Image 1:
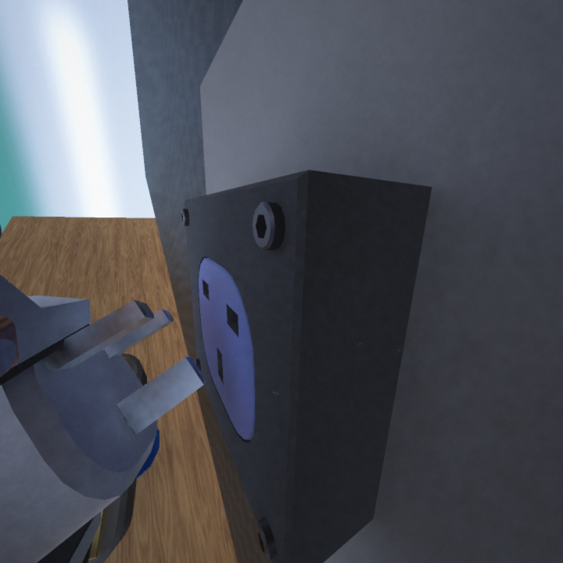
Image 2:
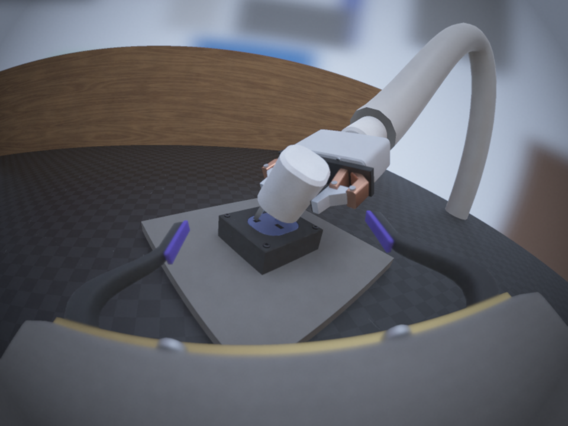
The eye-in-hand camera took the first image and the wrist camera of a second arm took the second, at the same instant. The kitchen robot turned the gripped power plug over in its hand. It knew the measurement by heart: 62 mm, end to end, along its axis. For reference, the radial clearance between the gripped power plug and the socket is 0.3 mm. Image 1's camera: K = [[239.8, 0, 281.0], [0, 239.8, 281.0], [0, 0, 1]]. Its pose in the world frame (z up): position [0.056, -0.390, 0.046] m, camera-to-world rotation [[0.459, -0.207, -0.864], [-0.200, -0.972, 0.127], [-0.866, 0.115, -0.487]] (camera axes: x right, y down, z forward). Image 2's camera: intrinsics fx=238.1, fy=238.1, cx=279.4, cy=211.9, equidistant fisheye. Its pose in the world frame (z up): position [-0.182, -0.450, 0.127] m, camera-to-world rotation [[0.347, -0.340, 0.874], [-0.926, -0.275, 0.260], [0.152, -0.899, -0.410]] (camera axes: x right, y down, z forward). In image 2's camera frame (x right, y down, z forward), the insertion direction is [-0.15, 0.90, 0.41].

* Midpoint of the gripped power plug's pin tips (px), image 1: (180, 343)
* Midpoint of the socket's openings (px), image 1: (218, 338)
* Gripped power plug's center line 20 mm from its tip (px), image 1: (99, 397)
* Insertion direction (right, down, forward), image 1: [0.87, -0.11, 0.49]
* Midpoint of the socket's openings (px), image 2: (273, 222)
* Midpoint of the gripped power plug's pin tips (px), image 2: (271, 216)
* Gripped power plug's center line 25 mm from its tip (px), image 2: (284, 197)
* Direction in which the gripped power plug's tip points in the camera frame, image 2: [-0.43, 0.62, 0.66]
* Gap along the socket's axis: 8 mm
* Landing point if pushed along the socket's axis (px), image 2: (270, 225)
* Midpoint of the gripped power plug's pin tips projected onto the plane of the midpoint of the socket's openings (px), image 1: (212, 336)
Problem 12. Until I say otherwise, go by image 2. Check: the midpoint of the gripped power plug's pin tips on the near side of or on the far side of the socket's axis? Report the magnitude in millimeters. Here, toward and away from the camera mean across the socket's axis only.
6 mm to the near side
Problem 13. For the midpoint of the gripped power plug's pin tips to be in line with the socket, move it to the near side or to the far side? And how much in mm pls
6 mm to the far side
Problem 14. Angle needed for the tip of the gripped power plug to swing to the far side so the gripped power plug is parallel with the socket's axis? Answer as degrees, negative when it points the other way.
-20
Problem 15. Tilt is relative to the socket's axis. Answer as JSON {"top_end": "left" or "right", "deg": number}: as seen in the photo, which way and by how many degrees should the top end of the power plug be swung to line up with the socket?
{"top_end": "left", "deg": 18}
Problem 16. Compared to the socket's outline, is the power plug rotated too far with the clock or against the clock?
against
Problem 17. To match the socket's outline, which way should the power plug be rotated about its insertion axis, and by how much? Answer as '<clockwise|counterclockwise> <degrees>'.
clockwise 30
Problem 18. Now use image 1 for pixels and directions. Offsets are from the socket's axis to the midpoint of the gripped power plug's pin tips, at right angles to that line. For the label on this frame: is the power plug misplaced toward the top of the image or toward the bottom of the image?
Top
